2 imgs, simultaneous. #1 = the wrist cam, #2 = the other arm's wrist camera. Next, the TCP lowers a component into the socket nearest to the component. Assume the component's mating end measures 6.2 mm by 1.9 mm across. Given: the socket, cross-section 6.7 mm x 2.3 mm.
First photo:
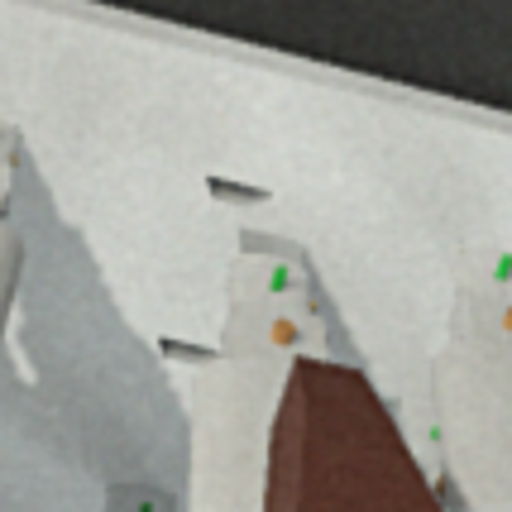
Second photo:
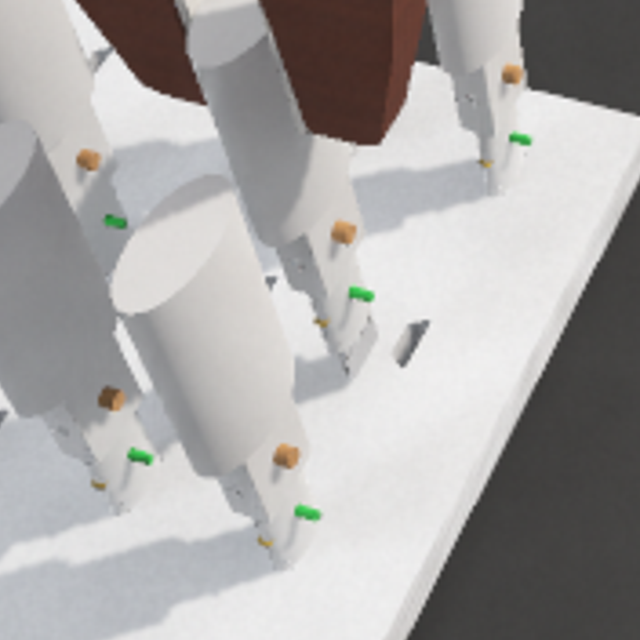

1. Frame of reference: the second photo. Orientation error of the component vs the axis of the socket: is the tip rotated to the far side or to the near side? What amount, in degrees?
far side, 2.5°
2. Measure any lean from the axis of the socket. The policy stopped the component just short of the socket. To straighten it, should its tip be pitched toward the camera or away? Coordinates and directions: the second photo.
Its tip should be pitched toward the camera.
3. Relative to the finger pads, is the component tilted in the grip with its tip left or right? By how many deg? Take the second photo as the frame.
left, 1.2°
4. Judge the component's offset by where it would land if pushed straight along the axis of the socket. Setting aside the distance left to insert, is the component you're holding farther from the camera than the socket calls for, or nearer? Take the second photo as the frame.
Nearer
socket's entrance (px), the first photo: [237, 194]
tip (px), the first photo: [267, 241]
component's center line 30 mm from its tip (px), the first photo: [277, 405]
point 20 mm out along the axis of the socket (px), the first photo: [230, 295]
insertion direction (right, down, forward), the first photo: [0.07, -0.49, 0.87]
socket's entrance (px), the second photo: [408, 341]
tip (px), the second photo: [359, 356]
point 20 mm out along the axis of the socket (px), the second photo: [376, 220]
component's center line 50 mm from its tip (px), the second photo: [249, 19]
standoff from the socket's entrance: 1.0 mm
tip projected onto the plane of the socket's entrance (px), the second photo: [360, 361]
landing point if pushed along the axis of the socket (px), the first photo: [267, 237]
